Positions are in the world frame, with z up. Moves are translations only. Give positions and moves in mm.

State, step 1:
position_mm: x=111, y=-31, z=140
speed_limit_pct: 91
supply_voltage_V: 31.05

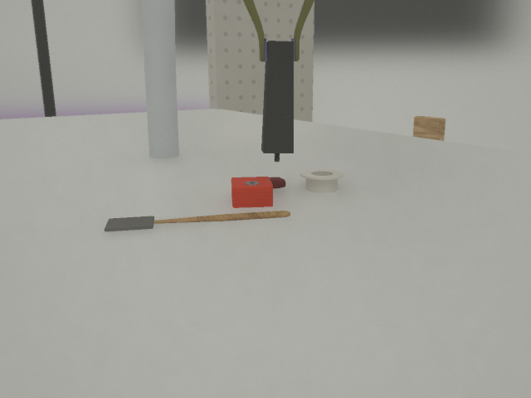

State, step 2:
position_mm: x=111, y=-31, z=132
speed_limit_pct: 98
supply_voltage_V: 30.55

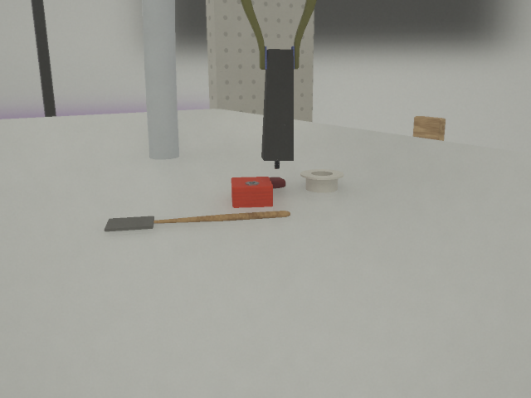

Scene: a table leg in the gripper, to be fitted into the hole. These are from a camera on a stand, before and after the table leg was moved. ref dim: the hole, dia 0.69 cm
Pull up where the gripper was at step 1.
x=111, y=-31, z=140
